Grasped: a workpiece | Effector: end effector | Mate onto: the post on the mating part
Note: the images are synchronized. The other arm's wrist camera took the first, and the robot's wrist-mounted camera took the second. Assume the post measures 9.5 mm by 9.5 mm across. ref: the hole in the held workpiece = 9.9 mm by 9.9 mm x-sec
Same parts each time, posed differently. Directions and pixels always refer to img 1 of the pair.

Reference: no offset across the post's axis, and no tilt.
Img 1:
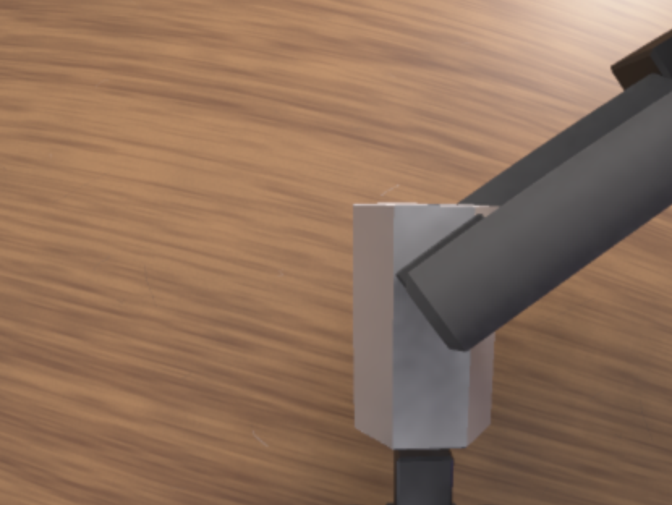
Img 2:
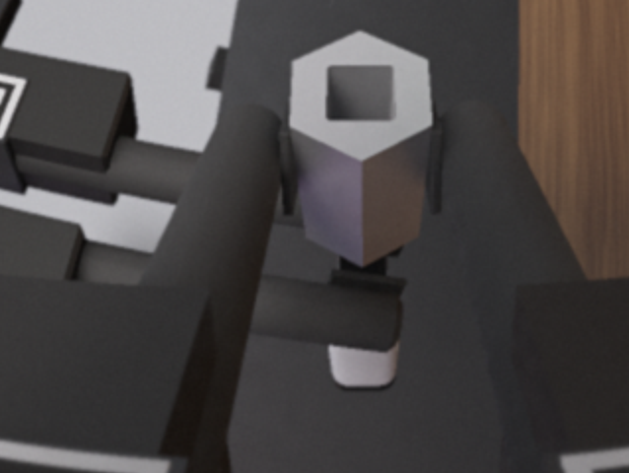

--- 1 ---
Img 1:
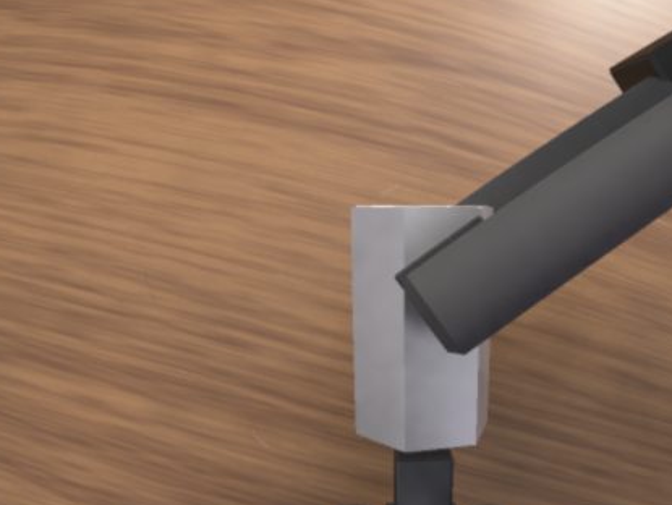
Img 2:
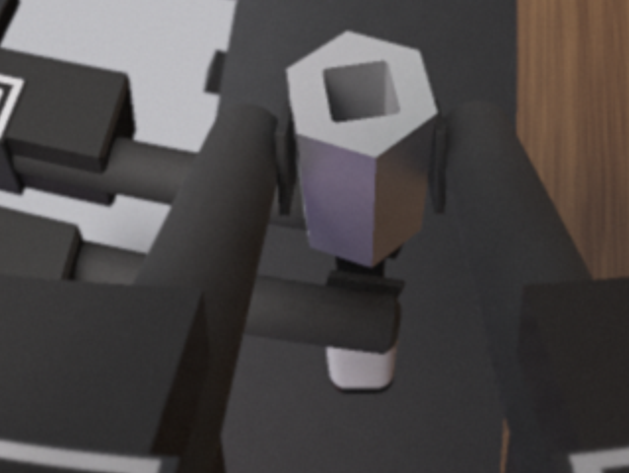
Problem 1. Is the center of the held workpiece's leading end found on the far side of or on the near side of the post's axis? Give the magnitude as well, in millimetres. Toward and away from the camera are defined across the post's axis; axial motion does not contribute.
0.0 mm
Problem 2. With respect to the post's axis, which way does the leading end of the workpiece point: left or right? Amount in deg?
Right, 0.8°
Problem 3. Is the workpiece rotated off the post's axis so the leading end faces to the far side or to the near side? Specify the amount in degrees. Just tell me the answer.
Near side, 0.3°
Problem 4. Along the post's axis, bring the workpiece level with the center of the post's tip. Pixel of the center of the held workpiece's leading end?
(423, 447)

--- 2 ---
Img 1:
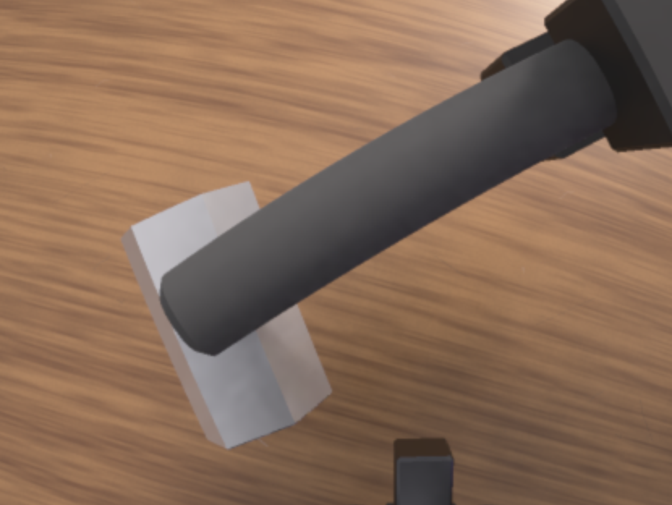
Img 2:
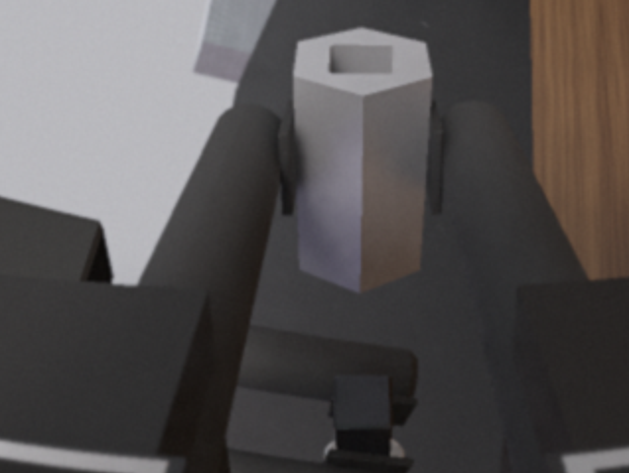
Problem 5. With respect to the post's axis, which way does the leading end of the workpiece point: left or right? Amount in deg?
Right, 20.2°
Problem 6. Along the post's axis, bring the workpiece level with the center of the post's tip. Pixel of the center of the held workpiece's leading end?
(271, 450)

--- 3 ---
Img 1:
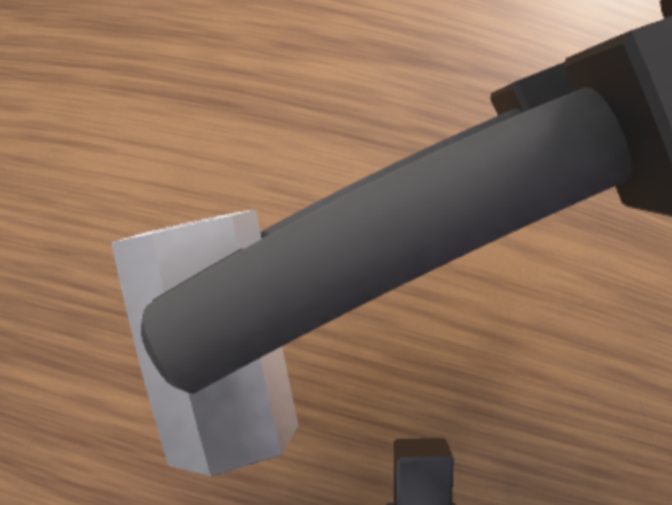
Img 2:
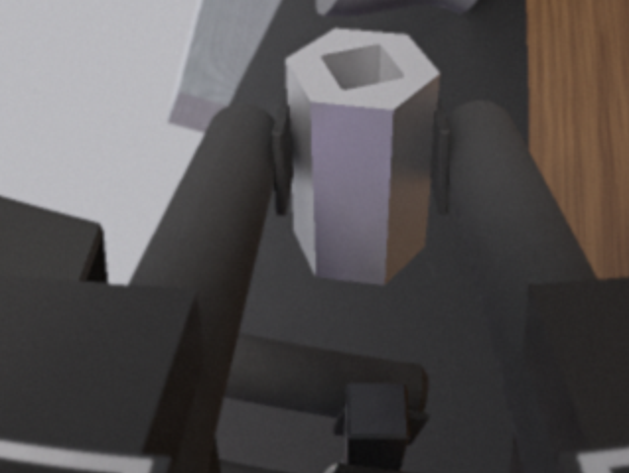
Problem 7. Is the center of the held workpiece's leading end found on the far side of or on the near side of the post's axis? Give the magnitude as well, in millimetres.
Near side, 1.3 mm
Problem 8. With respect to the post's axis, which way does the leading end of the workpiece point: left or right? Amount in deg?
Right, 8.9°
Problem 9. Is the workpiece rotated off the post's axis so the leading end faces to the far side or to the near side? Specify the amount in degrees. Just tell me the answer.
Far side, 0.8°
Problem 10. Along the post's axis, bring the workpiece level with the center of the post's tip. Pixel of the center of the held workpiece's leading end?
(235, 456)

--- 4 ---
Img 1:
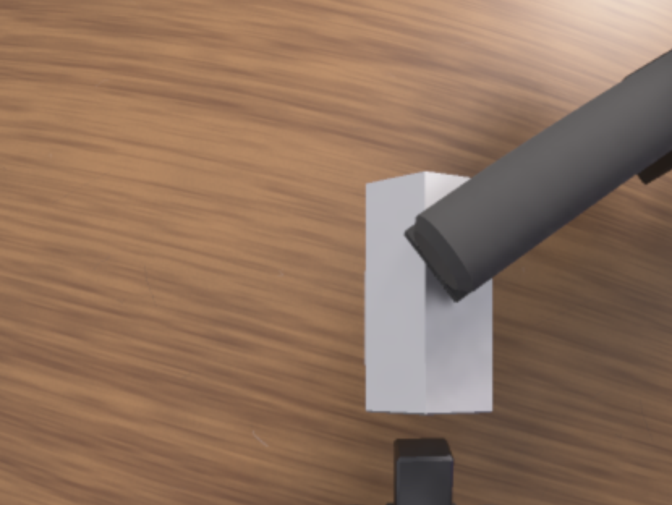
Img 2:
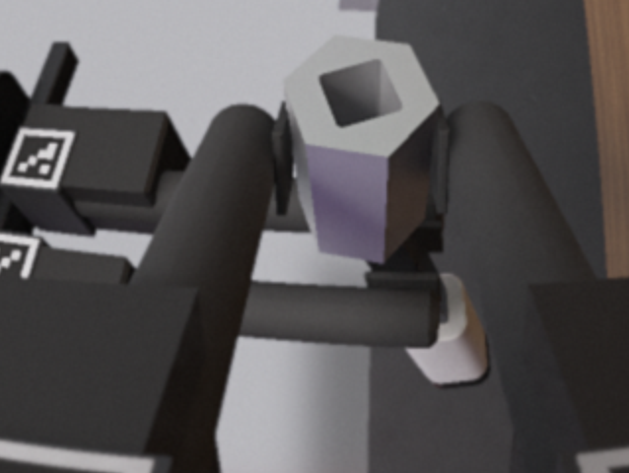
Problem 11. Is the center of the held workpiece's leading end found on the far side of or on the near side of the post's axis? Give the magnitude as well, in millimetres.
Near side, 1.0 mm
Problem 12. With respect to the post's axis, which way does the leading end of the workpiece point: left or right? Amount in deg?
Right, 1.2°
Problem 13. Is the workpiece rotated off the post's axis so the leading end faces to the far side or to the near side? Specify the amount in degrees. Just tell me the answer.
Near side, 14.9°
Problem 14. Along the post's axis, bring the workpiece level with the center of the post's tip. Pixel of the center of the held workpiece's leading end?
(430, 449)

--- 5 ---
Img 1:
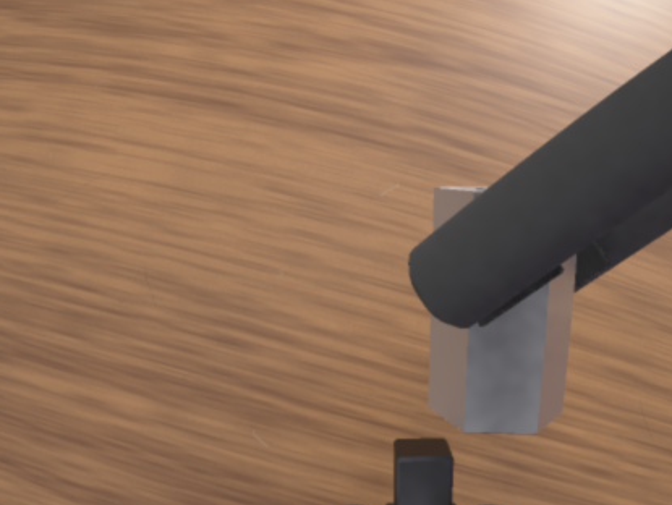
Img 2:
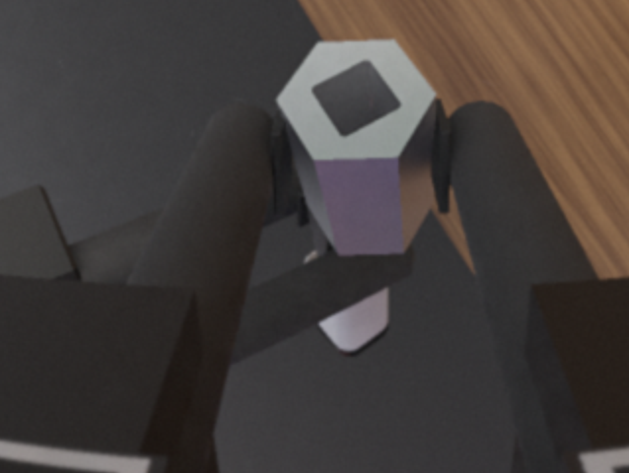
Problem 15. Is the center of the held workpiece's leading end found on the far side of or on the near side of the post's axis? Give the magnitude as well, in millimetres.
Far side, 2.0 mm
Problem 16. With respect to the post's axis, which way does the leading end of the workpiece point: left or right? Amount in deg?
Left, 0.6°
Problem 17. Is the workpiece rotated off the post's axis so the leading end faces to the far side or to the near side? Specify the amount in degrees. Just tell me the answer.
Far side, 2.7°
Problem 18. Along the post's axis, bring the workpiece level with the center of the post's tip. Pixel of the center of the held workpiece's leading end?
(493, 445)
